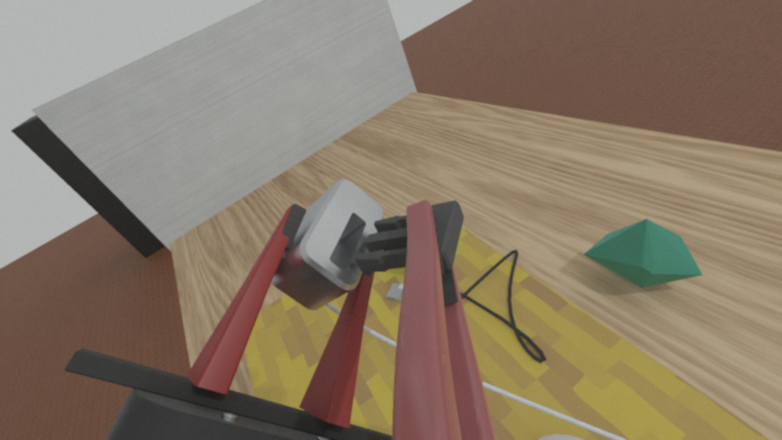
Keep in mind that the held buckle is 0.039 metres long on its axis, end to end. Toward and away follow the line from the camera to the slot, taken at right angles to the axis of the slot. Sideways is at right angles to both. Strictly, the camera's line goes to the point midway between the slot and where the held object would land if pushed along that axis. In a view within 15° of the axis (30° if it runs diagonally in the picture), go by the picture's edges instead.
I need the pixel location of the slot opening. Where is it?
[349, 240]

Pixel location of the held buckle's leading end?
[369, 245]

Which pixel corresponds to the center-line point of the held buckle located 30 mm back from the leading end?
[433, 235]

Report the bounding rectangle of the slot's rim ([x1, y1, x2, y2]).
[328, 211, 366, 272]

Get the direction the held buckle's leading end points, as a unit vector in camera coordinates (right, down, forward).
[-0.88, 0.16, 0.45]

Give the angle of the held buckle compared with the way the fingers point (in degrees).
74 degrees

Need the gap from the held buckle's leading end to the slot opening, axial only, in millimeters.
4 mm

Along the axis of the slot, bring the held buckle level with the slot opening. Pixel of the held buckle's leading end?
[363, 249]

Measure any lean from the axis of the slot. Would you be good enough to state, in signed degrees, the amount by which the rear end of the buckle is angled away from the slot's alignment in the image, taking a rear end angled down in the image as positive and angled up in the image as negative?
+21°

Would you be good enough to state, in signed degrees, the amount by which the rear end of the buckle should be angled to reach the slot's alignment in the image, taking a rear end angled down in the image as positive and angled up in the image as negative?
-21°

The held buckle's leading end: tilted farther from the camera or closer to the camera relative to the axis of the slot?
Closer

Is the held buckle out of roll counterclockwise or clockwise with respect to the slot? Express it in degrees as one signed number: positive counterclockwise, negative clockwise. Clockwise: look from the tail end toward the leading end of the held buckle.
-5

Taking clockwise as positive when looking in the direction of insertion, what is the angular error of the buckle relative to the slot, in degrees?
5°

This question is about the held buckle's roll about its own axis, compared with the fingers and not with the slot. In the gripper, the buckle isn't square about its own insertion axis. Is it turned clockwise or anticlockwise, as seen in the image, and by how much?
clockwise, 5°

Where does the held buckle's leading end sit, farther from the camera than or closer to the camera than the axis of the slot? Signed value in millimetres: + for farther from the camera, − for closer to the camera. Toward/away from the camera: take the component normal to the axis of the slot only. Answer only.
4
